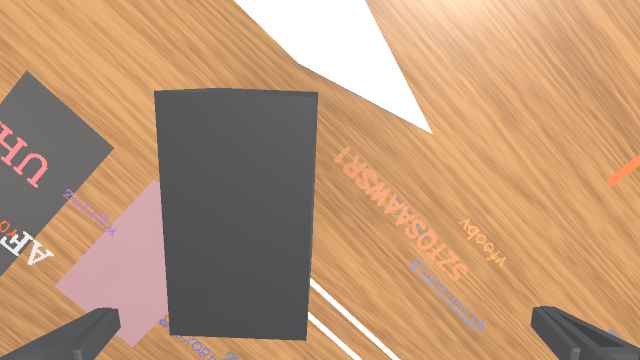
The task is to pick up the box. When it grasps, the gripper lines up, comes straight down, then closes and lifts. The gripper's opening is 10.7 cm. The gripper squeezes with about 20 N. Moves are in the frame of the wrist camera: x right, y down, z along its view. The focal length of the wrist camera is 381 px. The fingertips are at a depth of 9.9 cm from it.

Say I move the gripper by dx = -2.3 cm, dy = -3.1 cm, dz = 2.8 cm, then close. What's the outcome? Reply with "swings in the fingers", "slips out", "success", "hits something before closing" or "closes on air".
success

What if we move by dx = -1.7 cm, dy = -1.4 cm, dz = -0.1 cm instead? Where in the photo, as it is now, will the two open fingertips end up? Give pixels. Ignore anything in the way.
(53, 263) and (466, 261)
